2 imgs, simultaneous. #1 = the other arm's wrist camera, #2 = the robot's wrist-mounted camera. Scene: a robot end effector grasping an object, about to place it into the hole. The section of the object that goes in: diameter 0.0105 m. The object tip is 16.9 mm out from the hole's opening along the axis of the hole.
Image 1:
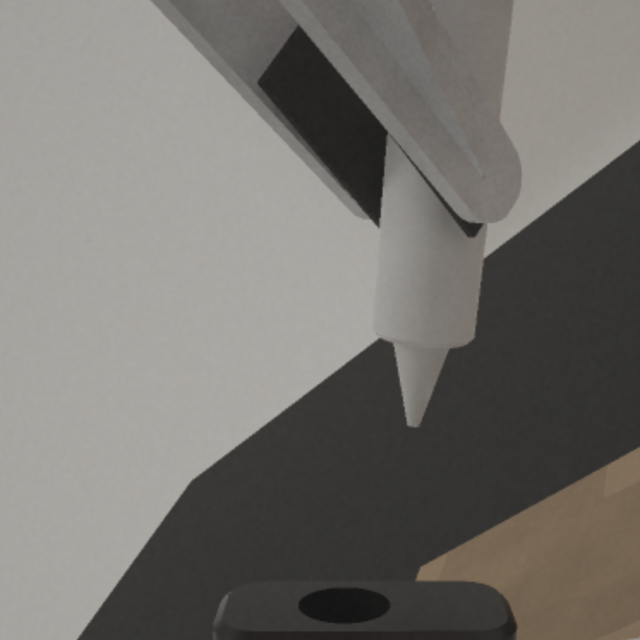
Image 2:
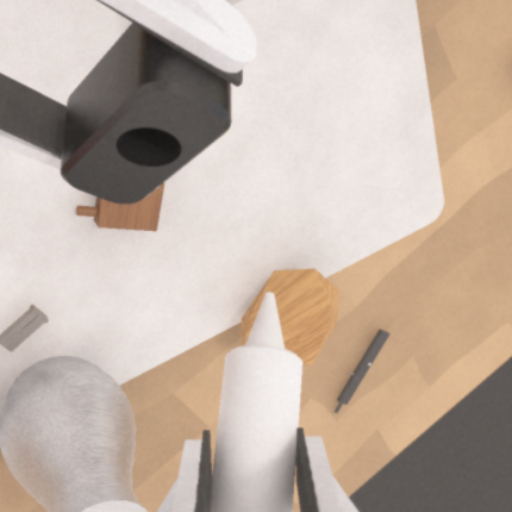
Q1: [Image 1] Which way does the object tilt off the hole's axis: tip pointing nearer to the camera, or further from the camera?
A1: Further
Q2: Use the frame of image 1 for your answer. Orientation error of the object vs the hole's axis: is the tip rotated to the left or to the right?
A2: Left
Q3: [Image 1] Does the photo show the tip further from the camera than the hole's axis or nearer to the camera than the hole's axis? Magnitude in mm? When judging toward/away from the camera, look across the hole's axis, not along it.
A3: 43 mm further
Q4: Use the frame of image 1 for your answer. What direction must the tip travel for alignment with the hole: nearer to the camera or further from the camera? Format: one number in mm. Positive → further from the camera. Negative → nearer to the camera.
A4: -43
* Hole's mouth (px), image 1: (344, 604)
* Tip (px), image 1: (413, 425)
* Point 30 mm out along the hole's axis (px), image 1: (344, 398)
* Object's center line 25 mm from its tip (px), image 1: (427, 286)
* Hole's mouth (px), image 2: (149, 147)
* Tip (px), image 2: (269, 294)
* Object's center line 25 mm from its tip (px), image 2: (260, 393)
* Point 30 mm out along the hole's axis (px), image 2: (143, 280)
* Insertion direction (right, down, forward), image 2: [-0.03, -0.92, 0.39]
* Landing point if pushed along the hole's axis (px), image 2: (267, 233)
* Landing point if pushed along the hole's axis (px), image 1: (412, 514)
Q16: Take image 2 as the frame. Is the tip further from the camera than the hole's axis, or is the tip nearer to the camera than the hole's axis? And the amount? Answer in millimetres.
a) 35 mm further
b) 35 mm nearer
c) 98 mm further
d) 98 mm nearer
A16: a
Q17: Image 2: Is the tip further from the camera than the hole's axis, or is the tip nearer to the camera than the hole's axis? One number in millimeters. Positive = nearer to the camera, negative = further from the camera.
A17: -35
